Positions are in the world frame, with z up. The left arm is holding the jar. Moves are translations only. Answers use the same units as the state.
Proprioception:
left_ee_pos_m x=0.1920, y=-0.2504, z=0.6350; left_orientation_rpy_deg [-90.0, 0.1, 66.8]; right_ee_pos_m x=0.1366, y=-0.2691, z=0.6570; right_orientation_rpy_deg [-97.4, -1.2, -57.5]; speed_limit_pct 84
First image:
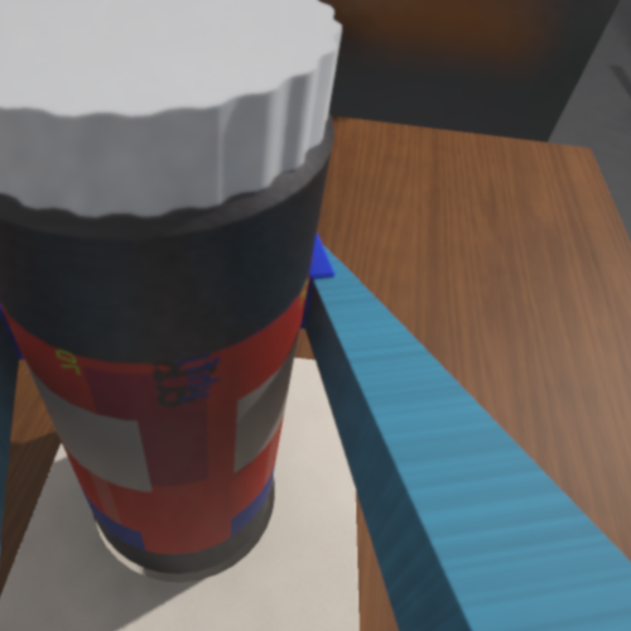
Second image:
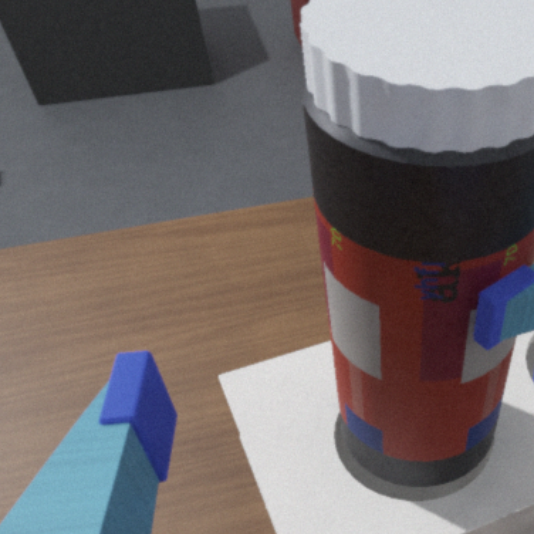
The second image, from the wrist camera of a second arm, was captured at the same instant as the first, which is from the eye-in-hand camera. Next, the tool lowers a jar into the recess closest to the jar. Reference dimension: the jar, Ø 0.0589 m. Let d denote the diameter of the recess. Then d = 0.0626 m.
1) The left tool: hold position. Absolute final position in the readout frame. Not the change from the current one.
x=0.1920, y=-0.2504, z=0.6350
